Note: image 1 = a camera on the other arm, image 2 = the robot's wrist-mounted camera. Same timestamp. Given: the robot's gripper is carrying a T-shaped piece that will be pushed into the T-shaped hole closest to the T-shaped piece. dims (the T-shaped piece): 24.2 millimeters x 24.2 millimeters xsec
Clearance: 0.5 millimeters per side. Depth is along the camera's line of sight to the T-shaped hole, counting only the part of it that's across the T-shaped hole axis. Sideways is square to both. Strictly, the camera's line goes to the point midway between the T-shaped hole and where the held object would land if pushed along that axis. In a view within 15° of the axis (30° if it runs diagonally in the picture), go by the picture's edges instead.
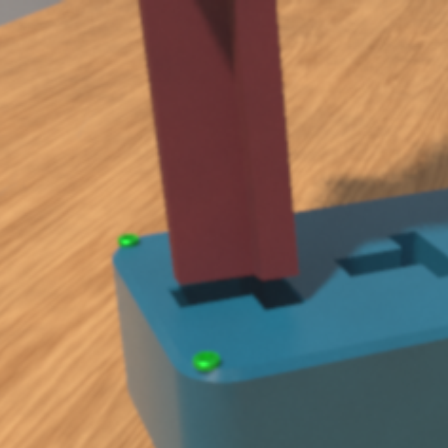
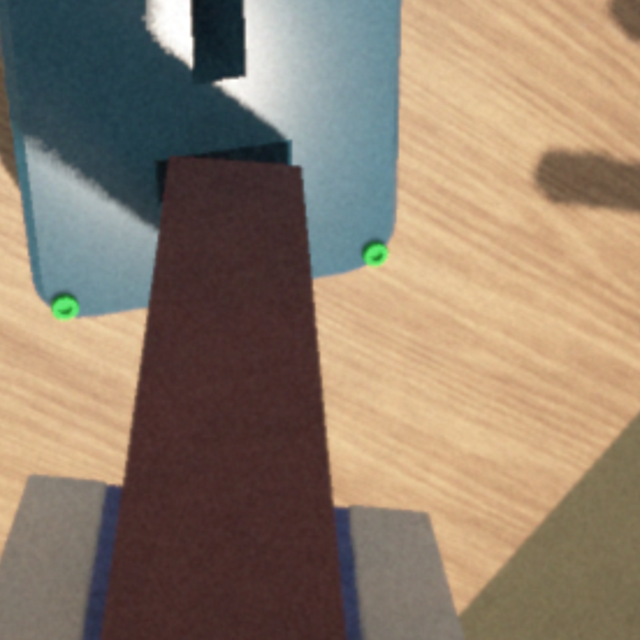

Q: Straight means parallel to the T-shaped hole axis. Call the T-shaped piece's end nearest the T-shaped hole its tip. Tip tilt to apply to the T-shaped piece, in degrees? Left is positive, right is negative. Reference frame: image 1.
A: +4°
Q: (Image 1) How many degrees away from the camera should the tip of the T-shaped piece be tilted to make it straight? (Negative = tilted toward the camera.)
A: 15°
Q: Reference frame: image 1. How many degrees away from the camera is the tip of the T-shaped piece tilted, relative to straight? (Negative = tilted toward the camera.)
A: -15°
